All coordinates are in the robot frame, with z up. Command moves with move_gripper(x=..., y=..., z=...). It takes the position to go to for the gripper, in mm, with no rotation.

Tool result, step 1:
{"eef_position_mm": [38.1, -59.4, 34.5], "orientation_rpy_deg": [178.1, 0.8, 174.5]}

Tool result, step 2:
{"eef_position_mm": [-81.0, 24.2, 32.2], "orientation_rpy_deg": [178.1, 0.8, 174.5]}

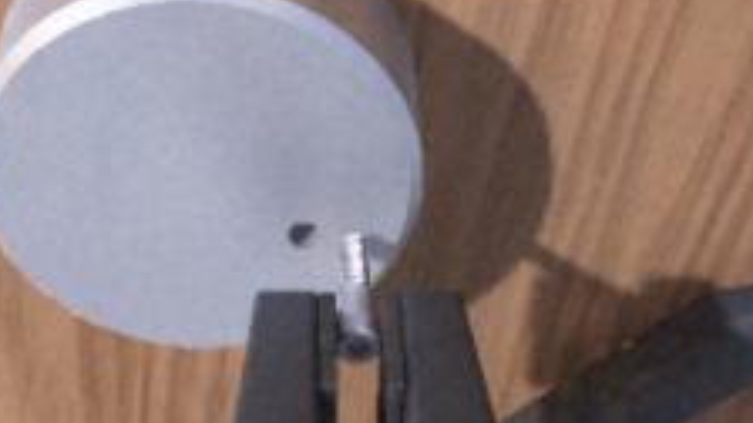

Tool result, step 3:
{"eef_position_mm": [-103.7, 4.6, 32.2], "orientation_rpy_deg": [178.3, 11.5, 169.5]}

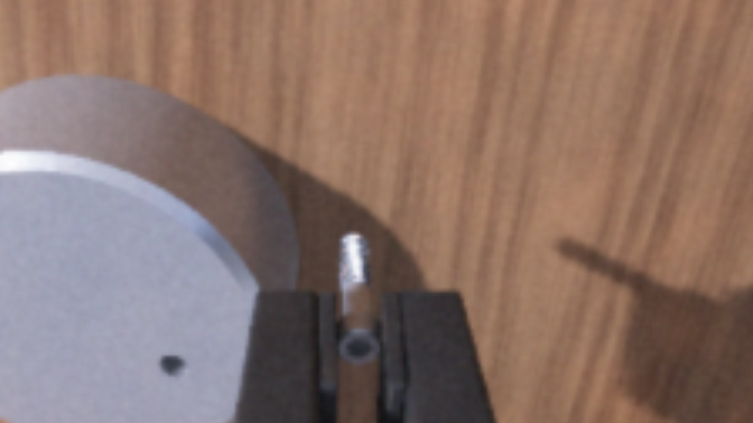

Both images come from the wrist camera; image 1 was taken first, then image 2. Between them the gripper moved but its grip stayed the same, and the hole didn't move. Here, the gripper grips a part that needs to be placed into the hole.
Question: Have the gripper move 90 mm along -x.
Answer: move_gripper(x=-193.7, y=4.6, z=32.2)

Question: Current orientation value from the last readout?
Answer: [178.3, 11.5, 169.5]
